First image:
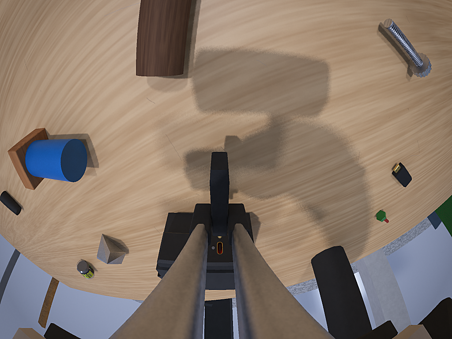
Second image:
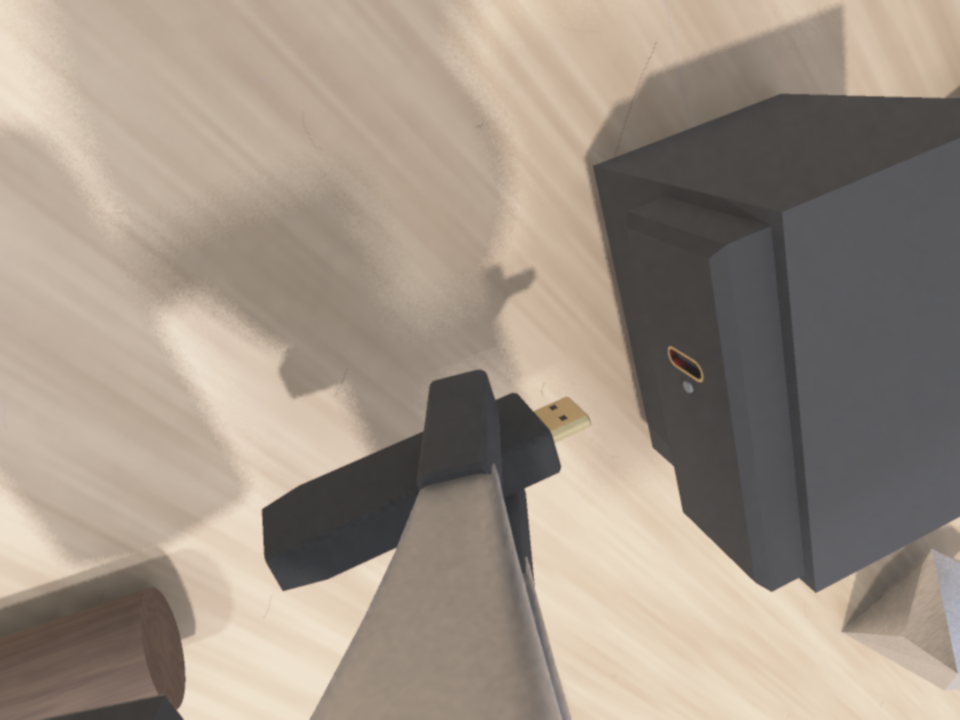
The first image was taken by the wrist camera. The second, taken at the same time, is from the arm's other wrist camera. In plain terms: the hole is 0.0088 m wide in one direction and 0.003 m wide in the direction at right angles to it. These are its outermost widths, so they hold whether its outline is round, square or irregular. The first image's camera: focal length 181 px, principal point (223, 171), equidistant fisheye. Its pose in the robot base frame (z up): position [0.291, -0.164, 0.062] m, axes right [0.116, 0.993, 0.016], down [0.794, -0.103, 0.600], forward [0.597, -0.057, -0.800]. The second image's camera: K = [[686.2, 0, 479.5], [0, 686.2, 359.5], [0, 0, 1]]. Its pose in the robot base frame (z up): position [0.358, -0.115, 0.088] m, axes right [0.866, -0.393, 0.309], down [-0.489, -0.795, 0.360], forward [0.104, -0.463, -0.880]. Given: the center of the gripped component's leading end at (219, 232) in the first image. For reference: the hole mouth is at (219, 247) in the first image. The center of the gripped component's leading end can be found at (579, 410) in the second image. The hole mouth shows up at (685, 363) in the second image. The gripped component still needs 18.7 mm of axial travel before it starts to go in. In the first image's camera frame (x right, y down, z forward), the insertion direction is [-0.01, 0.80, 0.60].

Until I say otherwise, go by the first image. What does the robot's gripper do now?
It's lined up and straight, so push it straight in.

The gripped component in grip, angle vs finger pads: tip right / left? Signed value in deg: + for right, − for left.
0
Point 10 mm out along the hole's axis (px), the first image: (219, 240)
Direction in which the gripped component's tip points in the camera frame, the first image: [-0.01, 0.80, 0.60]
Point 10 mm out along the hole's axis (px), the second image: (629, 388)
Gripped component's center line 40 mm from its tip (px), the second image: (332, 521)
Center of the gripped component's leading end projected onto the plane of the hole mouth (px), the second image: (684, 363)
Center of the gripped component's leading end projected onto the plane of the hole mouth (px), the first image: (219, 247)
